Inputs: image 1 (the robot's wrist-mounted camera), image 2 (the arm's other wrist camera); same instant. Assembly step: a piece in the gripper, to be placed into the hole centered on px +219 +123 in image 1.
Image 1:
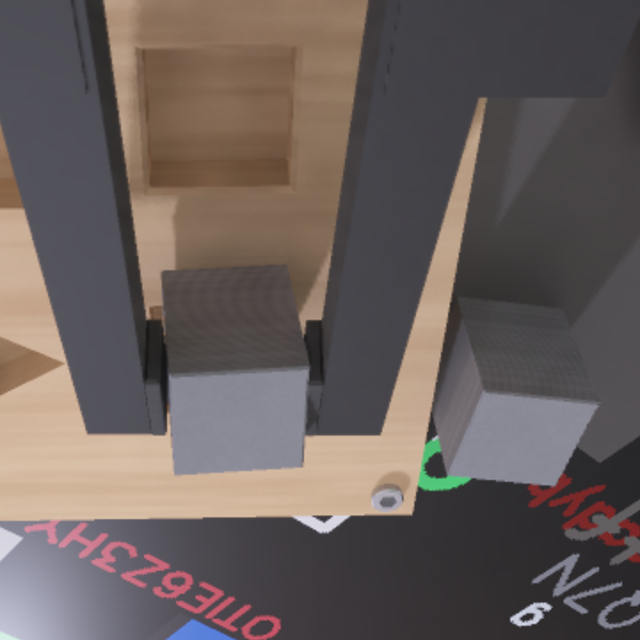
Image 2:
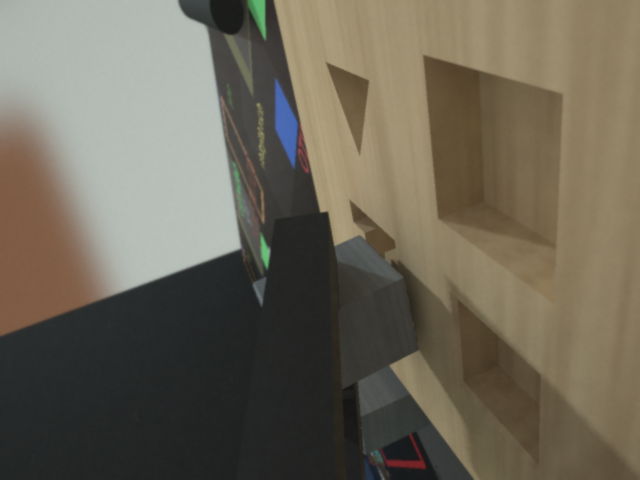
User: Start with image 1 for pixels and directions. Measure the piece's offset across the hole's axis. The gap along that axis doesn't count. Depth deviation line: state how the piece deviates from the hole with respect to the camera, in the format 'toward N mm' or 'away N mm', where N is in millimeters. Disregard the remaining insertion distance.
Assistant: away 31.2 mm
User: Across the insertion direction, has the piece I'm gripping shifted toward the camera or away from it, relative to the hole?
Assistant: It has shifted away from the camera.
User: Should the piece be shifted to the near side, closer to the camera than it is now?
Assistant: Yes
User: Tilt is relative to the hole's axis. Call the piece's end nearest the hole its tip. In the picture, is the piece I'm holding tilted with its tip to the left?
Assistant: Yes
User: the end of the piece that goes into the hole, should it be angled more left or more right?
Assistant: right
